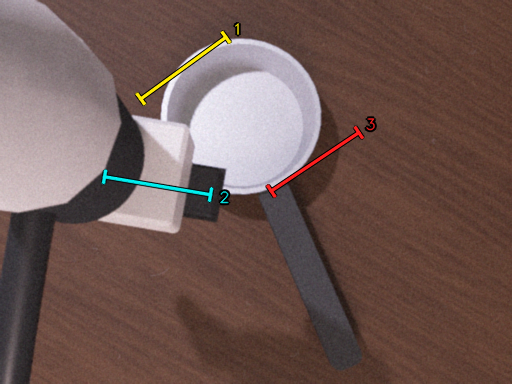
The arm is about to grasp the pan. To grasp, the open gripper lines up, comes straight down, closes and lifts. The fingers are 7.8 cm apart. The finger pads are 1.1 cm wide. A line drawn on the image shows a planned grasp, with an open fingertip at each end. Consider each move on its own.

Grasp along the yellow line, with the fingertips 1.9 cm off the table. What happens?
A finger catches its edge, and pushes it aside.

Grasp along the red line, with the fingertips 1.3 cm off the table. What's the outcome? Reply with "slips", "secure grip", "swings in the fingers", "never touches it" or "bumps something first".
bumps something first
